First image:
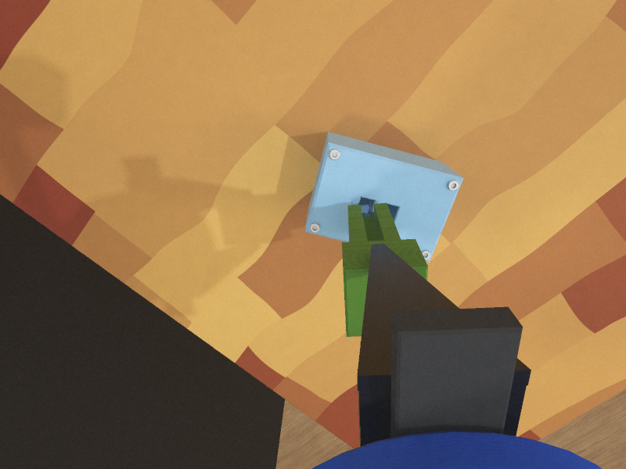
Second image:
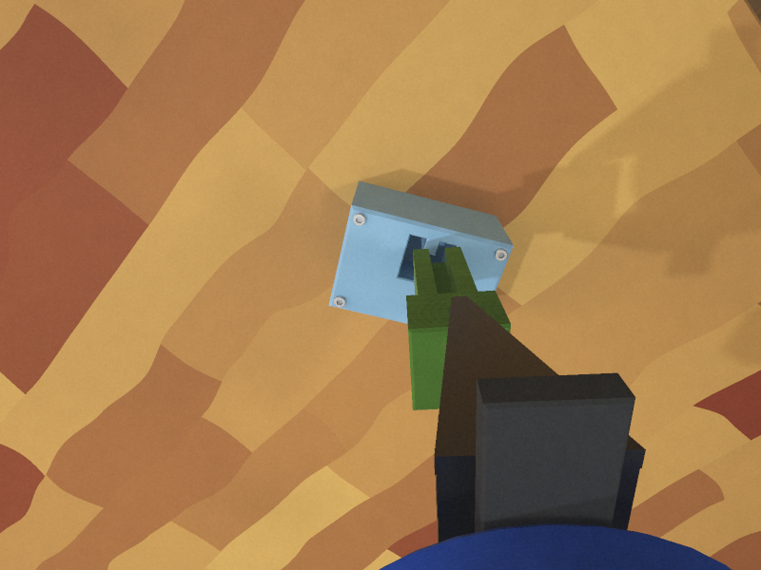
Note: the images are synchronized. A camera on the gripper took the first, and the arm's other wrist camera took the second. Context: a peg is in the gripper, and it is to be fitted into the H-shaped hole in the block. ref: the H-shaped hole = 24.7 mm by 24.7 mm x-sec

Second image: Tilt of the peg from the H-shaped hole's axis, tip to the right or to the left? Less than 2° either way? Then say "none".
none
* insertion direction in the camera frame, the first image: [0.03, -0.39, 0.92]
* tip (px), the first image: [367, 222]
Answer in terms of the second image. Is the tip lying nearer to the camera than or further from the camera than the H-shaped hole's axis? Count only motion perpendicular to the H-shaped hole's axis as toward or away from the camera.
further
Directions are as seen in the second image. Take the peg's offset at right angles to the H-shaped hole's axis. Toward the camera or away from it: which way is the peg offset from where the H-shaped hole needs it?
Away
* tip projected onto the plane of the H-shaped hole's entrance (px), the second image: [436, 264]
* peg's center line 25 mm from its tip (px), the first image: [371, 238]
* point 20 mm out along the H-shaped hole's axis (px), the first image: [377, 231]
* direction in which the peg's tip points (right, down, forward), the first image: [0.04, -0.42, 0.91]
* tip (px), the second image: [437, 270]
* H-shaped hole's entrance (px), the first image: [374, 220]
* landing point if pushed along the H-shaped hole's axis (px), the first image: [366, 218]
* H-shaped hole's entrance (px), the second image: [426, 262]
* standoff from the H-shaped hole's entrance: 7 mm
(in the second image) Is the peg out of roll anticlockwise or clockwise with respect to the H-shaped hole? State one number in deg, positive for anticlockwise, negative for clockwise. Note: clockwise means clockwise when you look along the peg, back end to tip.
18.2
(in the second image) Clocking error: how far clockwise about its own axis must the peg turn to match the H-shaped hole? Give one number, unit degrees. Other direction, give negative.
18.2
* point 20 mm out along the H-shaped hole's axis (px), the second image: [429, 278]
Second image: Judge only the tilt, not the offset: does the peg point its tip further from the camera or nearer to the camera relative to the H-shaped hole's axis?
further
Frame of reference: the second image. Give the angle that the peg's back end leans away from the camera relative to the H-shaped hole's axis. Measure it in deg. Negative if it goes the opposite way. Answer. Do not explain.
-1.9
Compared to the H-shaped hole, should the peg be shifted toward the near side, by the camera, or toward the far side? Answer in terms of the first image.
Toward the far side, 3 mm.
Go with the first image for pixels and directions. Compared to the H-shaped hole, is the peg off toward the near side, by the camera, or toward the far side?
Toward the near side, 3 mm.
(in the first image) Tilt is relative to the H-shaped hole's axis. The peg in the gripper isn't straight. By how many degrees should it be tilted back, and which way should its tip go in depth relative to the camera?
1.8°, tip away from the camera
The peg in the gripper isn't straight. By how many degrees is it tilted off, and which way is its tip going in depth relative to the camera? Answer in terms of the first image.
1.8°, tip toward the camera
